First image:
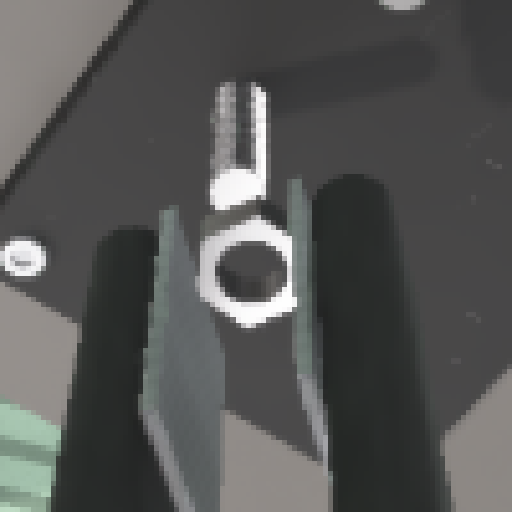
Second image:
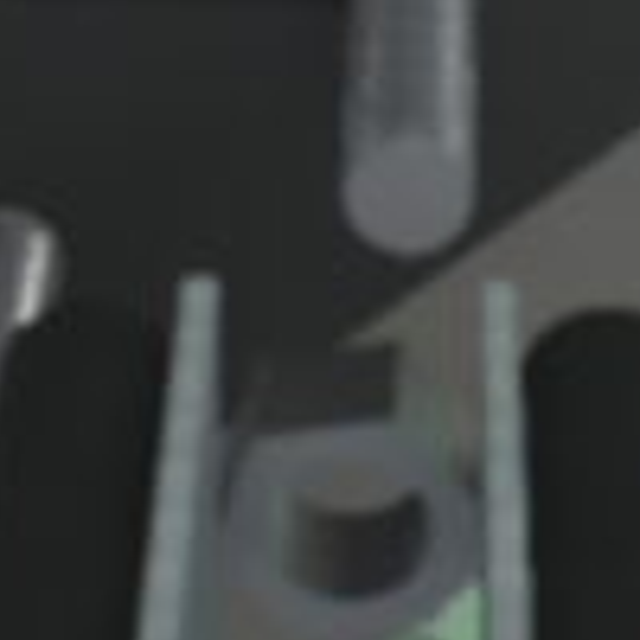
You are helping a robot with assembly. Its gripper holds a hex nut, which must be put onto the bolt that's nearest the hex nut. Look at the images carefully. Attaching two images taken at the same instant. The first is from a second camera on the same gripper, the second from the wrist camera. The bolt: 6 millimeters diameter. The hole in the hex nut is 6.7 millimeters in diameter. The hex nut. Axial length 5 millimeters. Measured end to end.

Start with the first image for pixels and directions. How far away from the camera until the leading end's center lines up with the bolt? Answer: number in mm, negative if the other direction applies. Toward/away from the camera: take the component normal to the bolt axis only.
2.3
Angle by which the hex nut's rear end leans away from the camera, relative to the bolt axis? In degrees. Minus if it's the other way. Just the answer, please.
-3
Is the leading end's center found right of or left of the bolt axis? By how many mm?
right, 1.6 mm
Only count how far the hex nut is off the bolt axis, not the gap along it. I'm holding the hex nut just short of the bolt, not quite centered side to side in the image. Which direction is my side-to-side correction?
Leftward.
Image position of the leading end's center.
(253, 247)
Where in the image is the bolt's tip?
(237, 192)
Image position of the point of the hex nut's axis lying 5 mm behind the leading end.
(252, 272)
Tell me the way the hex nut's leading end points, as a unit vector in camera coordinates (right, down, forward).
[0.01, -0.43, 0.90]
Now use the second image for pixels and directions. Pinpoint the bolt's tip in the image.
(408, 197)
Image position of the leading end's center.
(351, 443)
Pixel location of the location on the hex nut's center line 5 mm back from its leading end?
(348, 529)
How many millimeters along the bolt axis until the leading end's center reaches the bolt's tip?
15.2 mm
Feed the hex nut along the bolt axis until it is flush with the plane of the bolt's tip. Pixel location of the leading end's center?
(359, 233)
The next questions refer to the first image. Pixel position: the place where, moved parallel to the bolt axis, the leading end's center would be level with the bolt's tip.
(253, 172)
